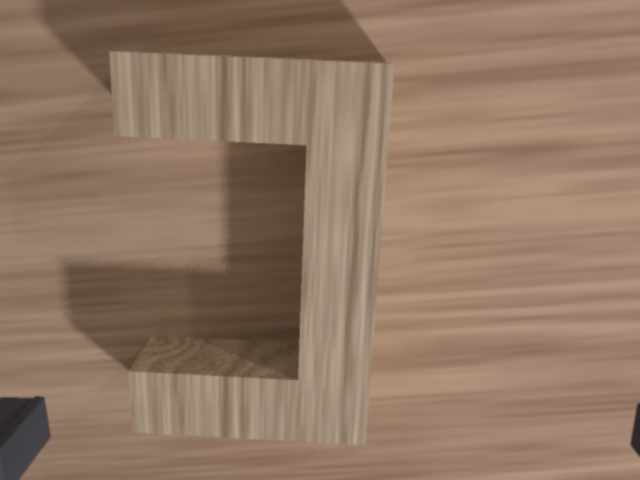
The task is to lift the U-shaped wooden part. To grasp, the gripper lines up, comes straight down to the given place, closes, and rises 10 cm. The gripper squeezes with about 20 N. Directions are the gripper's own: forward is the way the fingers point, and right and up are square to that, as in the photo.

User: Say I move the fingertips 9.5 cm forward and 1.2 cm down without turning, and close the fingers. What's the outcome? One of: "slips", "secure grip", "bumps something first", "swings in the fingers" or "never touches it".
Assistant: secure grip

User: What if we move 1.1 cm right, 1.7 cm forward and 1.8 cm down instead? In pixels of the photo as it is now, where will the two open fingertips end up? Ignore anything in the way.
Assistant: (144, 440) and (633, 447)

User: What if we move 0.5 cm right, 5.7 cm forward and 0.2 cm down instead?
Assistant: (163, 304) and (553, 306)

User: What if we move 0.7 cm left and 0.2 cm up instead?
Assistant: (8, 406) and (592, 413)
